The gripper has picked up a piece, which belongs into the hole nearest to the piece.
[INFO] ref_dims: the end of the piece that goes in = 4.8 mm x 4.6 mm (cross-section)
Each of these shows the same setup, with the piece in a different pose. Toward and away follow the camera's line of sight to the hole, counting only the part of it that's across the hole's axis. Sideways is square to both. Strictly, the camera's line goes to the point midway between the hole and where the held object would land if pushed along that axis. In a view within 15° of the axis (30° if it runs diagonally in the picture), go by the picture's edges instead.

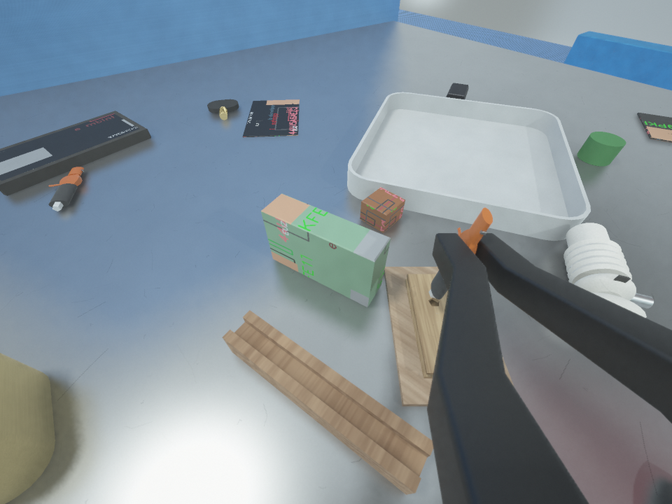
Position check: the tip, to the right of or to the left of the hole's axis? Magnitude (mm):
left, 1.9 mm
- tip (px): [433, 294]
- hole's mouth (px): [434, 302]

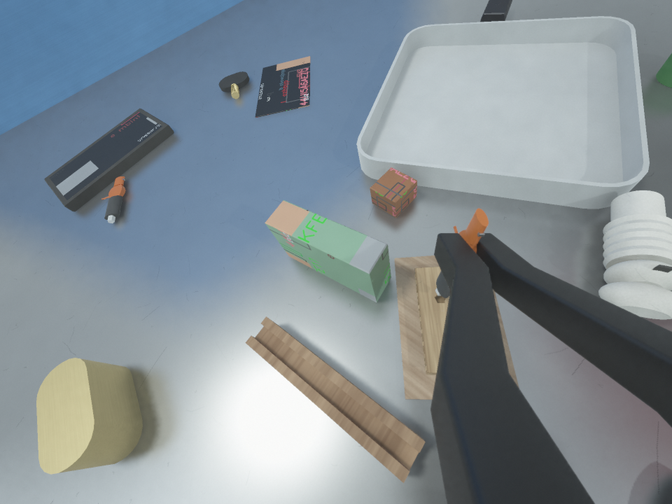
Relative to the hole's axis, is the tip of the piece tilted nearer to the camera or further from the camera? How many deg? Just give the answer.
nearer, 13°
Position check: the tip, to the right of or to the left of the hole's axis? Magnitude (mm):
left, 0.9 mm
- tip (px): [440, 292]
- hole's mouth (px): [440, 298]

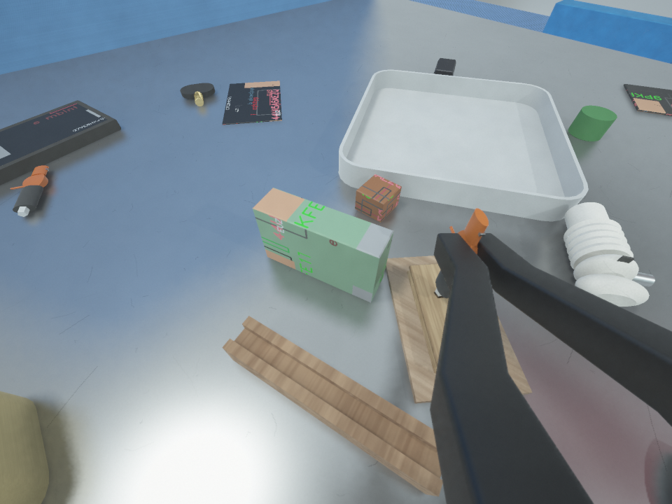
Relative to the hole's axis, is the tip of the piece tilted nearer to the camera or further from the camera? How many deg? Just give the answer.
0°
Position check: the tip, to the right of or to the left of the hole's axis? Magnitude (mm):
left, 0.1 mm
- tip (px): [440, 292]
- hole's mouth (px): [439, 293]

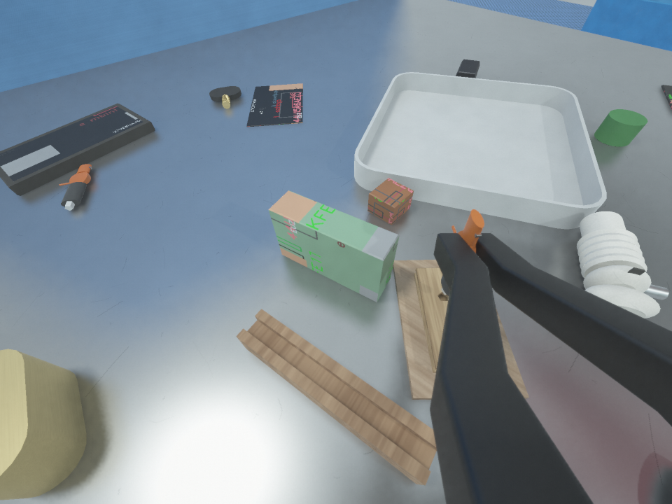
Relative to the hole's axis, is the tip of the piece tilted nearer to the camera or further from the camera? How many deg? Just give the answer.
further, 3°
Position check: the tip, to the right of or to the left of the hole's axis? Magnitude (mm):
left, 0.1 mm
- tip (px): [446, 290]
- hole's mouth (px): [443, 296]

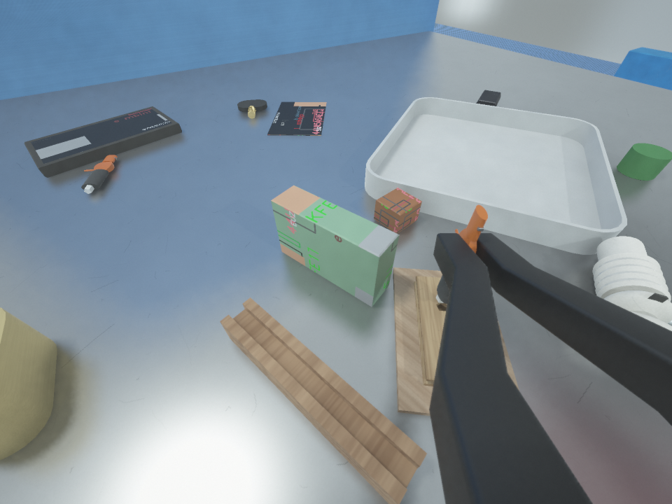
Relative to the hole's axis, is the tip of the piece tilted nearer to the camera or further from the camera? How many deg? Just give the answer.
nearer, 3°
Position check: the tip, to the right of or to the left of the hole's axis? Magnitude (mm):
left, 1.9 mm
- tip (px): [440, 299]
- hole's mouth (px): [442, 306]

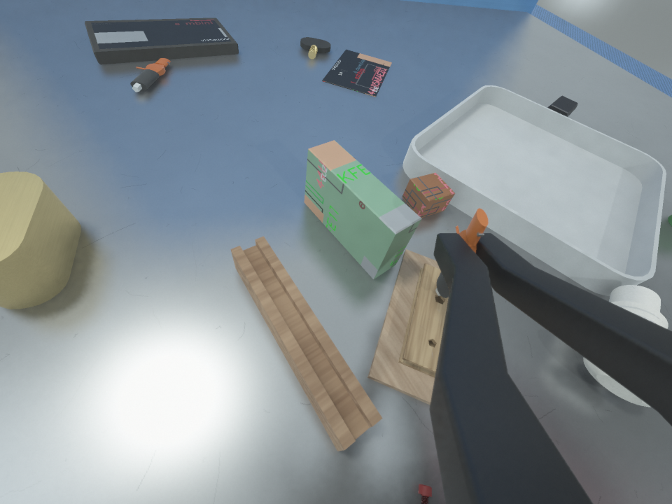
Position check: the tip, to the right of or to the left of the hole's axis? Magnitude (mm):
left, 2.0 mm
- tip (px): [440, 292]
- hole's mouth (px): [439, 299]

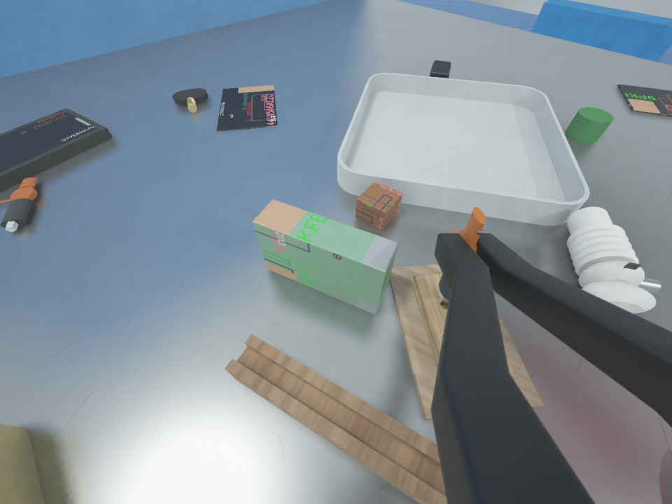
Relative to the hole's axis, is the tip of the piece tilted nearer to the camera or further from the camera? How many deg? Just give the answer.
nearer, 1°
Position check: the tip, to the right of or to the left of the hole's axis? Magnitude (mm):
left, 3.1 mm
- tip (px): [443, 295]
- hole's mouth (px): [445, 304]

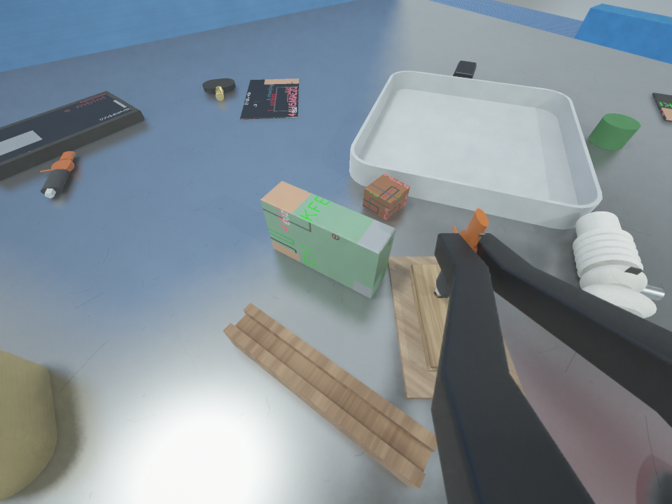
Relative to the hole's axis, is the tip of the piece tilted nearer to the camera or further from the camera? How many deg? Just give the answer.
0°
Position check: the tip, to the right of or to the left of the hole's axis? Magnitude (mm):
0.0 mm
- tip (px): [440, 292]
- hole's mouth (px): [439, 293]
